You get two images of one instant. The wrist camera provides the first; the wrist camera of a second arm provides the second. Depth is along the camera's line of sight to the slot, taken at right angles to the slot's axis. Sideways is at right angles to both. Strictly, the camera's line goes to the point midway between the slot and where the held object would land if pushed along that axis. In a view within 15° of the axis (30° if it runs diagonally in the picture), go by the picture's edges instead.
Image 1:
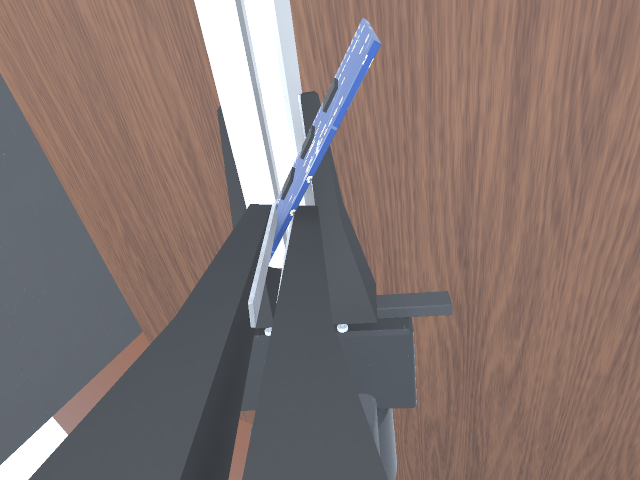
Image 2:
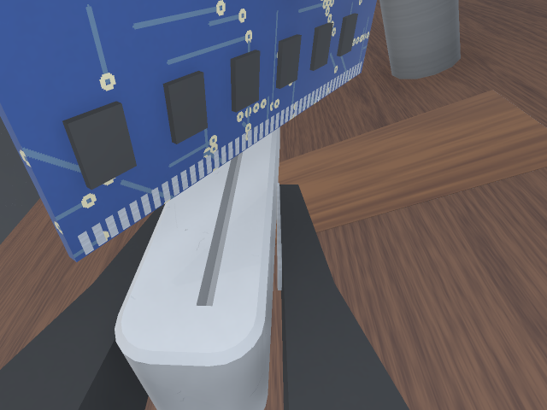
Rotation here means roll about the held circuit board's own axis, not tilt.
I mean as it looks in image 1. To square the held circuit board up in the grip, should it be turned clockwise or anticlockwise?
Anticlockwise

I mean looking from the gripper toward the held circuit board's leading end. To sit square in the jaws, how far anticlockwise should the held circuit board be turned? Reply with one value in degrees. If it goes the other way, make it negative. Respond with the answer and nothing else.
24
